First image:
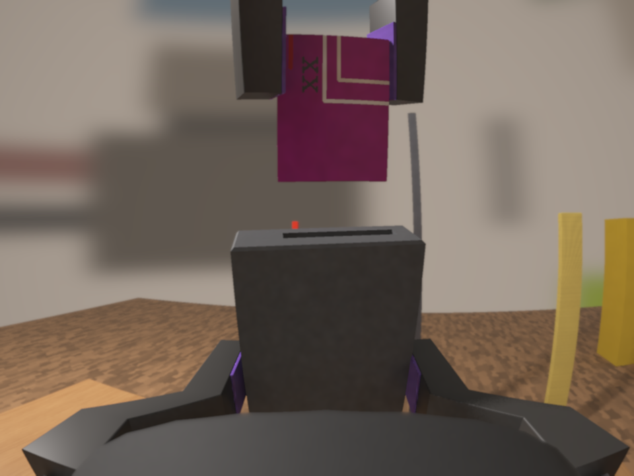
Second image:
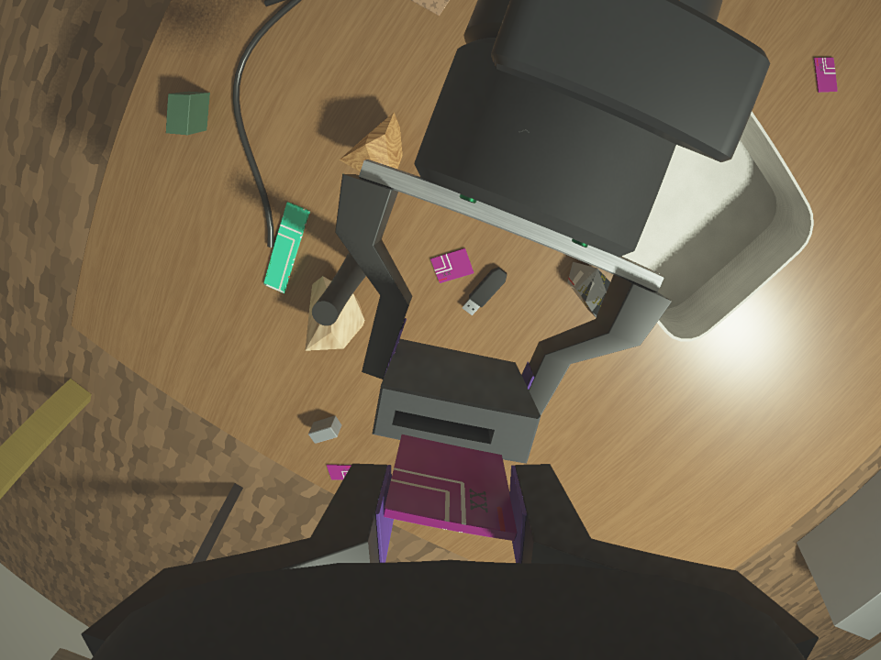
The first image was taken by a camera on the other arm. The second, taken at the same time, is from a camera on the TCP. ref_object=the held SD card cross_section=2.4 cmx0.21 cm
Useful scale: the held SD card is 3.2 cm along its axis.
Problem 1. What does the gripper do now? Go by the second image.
Move the held SD card 1.9 mm left. Then guide it straight in.
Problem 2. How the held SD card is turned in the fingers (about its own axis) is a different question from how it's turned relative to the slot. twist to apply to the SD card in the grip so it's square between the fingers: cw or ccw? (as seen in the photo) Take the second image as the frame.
ccw
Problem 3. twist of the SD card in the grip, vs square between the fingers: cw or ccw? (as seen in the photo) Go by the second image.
cw
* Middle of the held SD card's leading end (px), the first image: (332, 181)
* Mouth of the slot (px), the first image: (340, 233)
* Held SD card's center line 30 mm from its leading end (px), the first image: (333, 44)
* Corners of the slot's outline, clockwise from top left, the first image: (282, 233), (391, 229), (397, 234), (283, 238)
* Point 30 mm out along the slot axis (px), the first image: (341, 99)
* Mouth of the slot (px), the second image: (443, 427)
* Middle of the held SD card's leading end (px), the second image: (451, 448)
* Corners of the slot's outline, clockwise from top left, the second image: (394, 410), (494, 429), (490, 444), (391, 424)
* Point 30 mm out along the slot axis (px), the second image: (441, 486)
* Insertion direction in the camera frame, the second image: [0.02, -0.21, 0.98]
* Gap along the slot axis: 12.1 mm
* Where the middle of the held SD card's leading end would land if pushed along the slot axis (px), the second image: (450, 428)
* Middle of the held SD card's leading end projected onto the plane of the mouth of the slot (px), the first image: (332, 234)
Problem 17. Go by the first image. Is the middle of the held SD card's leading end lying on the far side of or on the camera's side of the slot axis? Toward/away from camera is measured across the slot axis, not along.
Camera's side
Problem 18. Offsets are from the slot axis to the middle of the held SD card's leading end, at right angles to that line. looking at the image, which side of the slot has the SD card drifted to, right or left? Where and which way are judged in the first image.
left
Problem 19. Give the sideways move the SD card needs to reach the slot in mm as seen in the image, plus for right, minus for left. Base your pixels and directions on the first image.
+1.8 mm
